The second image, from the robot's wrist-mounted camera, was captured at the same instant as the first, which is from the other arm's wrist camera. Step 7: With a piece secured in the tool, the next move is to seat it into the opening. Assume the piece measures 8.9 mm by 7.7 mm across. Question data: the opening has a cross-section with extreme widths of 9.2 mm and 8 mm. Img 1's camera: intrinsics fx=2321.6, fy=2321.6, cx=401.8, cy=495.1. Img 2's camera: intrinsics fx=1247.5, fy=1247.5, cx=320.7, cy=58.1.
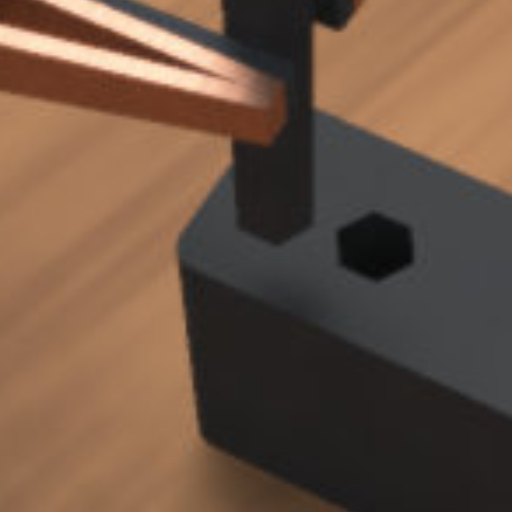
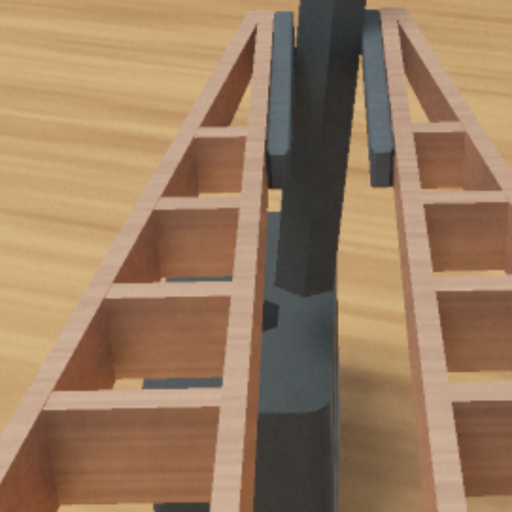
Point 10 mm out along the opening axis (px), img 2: [246, 258]
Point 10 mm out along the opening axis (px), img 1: [375, 190]
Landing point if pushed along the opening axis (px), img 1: [278, 275]
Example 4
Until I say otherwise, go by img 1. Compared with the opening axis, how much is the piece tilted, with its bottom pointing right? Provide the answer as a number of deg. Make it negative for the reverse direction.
-1
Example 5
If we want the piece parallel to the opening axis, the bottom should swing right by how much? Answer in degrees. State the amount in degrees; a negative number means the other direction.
1
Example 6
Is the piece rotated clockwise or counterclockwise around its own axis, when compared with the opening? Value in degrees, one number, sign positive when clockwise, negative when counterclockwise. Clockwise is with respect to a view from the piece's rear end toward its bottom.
-2
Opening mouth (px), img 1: [375, 246]
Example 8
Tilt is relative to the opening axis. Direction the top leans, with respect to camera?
Toward the camera.
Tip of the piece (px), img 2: [303, 279]
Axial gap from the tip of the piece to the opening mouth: 11.9 mm
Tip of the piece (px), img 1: [274, 208]
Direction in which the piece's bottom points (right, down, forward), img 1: [-0.03, 0.36, 0.93]
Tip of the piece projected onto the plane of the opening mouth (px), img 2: [306, 349]
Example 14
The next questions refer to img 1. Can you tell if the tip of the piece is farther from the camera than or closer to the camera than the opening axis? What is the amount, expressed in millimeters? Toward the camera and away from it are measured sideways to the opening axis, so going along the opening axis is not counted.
3.4 mm closer
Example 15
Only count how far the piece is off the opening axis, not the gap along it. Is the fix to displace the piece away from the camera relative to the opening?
Yes
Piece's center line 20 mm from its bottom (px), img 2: [317, 144]
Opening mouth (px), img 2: [250, 315]
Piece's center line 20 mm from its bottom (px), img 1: [271, 106]
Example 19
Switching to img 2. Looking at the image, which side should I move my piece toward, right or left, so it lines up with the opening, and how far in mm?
Left, 7.5 mm
